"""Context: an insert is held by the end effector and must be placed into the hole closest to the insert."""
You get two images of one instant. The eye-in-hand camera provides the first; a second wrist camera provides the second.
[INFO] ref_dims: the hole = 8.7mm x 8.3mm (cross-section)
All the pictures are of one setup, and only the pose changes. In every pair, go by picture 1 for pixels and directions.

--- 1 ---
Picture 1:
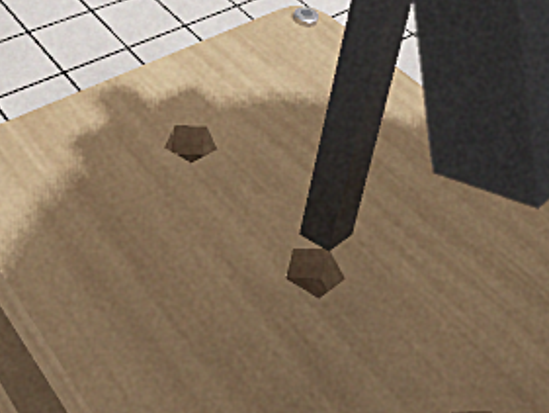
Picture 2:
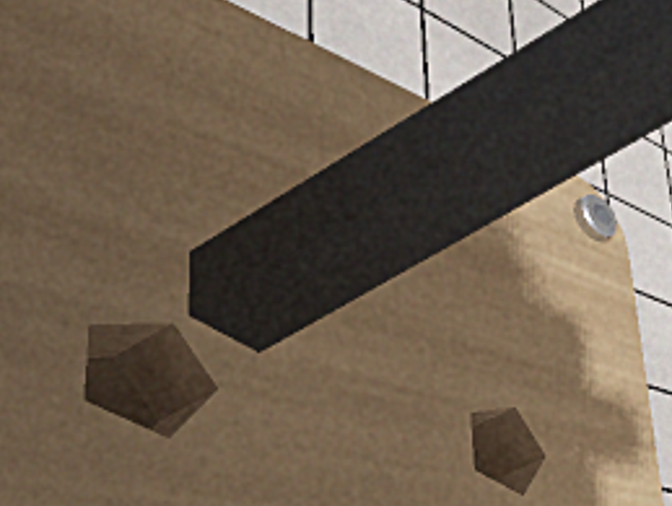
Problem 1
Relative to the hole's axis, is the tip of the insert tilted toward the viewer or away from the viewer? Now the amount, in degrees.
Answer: 1° away
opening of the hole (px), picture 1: (314, 270)
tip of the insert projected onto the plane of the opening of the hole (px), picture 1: (311, 278)
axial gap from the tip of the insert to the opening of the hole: 10 mm

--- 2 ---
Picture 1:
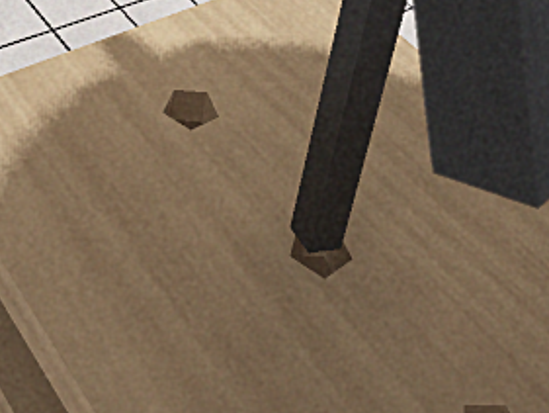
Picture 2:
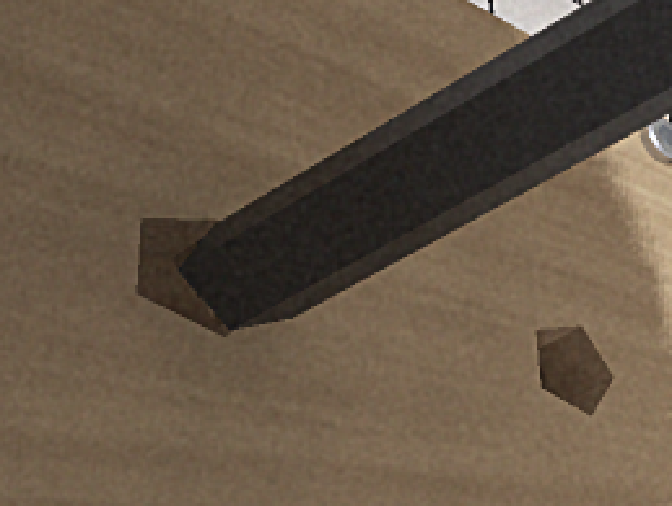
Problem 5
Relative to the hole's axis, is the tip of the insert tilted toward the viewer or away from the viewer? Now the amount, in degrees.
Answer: 1° toward
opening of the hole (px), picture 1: (320, 248)
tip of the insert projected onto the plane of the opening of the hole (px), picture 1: (316, 238)
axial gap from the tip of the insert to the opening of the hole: 1 mm
